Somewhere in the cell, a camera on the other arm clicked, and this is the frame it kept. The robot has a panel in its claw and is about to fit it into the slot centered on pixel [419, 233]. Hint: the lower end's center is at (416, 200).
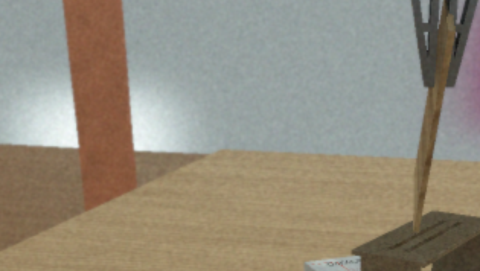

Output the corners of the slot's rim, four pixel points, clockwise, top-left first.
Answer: (387, 248), (442, 219), (448, 220), (392, 249)
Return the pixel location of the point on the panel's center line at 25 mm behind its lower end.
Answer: (425, 149)
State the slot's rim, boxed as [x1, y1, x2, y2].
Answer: [387, 219, 448, 249]
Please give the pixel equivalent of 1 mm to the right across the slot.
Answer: 2.2
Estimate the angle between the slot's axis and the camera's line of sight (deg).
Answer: 75.1
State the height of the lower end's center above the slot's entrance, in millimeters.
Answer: 13.9
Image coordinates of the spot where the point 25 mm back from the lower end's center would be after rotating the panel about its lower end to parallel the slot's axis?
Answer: (419, 145)
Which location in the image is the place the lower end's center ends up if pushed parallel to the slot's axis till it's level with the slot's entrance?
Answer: (414, 230)
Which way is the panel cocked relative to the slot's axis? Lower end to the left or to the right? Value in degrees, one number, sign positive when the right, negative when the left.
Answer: -6.2
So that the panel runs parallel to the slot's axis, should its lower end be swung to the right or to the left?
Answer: Right
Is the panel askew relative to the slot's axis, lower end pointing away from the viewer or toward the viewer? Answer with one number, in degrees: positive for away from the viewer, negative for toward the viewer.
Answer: 13.6
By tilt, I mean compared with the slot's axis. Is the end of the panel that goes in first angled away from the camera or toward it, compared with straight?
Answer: away
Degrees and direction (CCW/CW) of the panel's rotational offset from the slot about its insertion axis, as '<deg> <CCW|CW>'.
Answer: 26.0 CCW
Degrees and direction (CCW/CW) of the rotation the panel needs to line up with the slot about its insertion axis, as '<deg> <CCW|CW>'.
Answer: 26.0 CW
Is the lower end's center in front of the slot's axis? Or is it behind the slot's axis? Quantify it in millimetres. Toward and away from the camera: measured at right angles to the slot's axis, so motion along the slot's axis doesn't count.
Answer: Hard to tell from this view: somewhere between 1.0 mm in front and 11.0 mm behind. A closer look or another angle would help.
